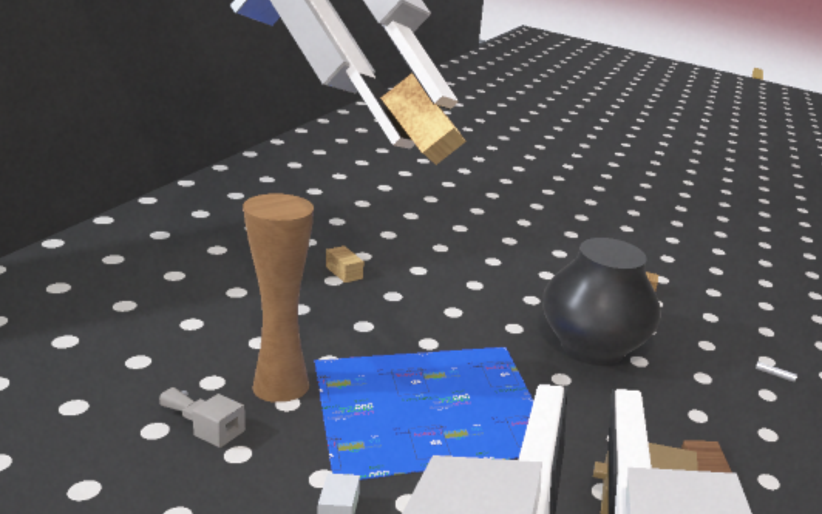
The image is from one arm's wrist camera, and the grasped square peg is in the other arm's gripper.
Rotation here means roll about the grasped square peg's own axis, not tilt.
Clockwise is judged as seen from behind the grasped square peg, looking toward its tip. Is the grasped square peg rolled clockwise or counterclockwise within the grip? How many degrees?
Counterclockwise, 19 deg
